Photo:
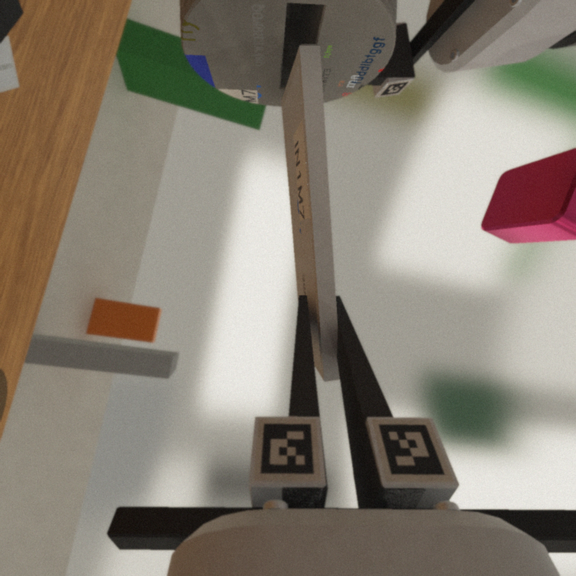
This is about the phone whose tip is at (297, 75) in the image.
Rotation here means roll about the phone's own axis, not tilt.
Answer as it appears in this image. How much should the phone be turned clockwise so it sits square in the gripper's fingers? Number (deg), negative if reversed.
-9
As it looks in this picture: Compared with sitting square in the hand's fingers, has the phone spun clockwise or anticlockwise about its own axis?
clockwise
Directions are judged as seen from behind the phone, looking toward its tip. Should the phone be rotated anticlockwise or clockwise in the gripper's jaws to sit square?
anticlockwise
